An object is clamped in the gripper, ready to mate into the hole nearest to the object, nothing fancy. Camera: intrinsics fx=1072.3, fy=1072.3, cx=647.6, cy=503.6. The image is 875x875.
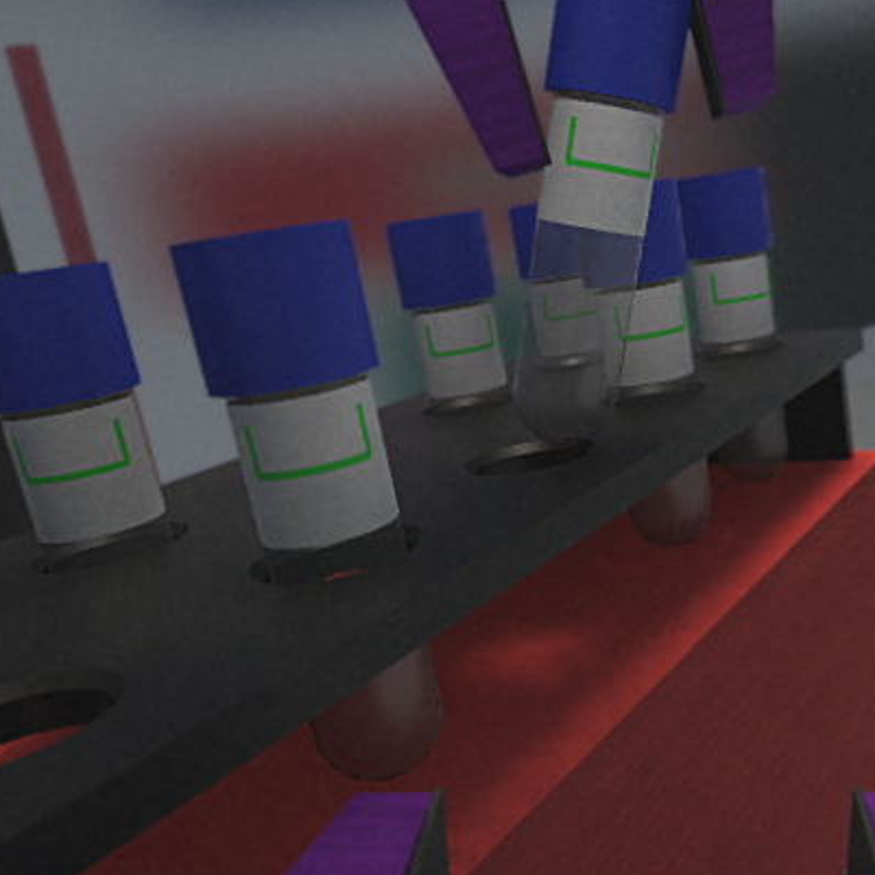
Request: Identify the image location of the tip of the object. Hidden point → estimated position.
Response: [558, 441]
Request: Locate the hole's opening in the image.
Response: [529, 456]
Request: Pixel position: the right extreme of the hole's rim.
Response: [587, 445]
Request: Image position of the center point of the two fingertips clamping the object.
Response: [634, 141]
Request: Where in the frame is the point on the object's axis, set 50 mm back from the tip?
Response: [618, 39]
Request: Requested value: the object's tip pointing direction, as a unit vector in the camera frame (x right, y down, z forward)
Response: [-0.17, 0.95, 0.26]
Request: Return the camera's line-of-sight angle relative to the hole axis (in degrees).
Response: 78 deg
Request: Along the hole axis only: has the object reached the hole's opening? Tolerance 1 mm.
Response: Yes
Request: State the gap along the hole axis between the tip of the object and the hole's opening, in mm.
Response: 1 mm
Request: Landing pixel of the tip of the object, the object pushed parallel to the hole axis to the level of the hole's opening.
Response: [559, 446]
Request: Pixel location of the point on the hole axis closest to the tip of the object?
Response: [528, 451]
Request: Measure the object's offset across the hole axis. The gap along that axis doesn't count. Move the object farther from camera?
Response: No
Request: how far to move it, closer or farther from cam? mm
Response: closer, 3 mm
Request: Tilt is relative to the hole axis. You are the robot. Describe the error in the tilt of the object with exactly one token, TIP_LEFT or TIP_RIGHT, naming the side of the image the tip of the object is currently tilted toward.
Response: TIP_LEFT
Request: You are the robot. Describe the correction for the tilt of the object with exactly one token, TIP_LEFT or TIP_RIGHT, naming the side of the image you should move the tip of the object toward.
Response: TIP_RIGHT
